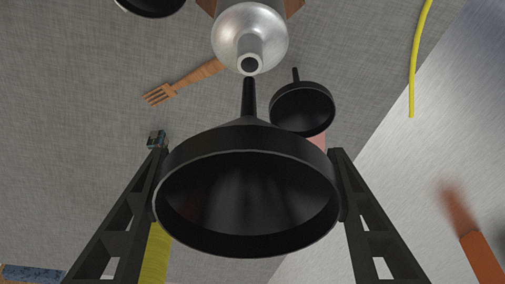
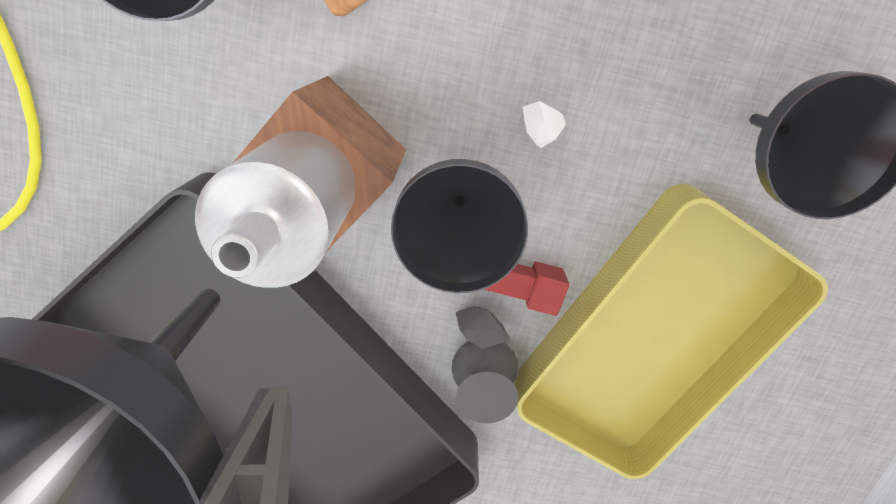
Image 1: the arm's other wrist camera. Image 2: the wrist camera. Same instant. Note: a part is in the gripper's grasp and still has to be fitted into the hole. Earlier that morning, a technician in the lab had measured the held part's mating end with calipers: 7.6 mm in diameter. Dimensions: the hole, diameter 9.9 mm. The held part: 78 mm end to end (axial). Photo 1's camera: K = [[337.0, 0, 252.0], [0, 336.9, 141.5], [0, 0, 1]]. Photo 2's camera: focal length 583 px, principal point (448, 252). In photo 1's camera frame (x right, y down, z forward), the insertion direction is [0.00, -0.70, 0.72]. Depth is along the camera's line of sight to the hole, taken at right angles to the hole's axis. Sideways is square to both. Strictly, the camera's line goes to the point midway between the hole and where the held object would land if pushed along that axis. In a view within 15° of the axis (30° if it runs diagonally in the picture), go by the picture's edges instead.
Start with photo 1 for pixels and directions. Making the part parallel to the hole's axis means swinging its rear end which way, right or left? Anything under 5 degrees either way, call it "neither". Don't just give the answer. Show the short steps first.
Tip at (249, 81)
50 mm back along its center line: (248, 153)
If it were straight, that would be at (248, 153)
The difference has a component of 0.0 px left
At about 2.57 px/mm, that's 0.0 / 2.57 = 0.0 mm
Its rear end leans asin(0.0 / 50) = 0° that way
So: neither
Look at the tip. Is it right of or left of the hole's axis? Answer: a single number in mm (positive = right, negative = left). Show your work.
Tip at (249, 81), hole at (249, 64)
Gap along the axis ≈ 21.5 mm
Pushed straight in, it lands at (249, 58)
Its miss has a component of 0.4 px left
Scale that way ≈ 1.83 px/mm
Offset = 0.4 / 1.83 = 0.2 mm
So: -0.2
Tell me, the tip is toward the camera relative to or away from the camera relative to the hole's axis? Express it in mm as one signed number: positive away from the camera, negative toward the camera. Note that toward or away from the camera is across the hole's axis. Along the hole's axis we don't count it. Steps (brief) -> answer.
Photo 1: tip at (249, 81), hole at (249, 64)
Photo 2: tip at (209, 298), hole at (234, 256)
Let g be the gap along the axis, d the offset away from photo 1's camera, and s the offset to the right in photo 1
s ≈ -0.2 mm
In photo 1 it looks 7.9 mm out along the axis: 0.52 g + 0.85 d = 7.9
In photo 2 it looks 13.1 mm out along the axis: 0.51 g - 0.6 d + 0.62 s = 13.1
Solving: g = 21.4 mm, d = -3.8 mm
So: -3.8
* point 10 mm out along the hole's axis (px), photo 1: (249, 75)
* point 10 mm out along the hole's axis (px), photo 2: (222, 269)
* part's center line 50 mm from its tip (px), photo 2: (110, 409)
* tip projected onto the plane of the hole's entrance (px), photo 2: (236, 267)
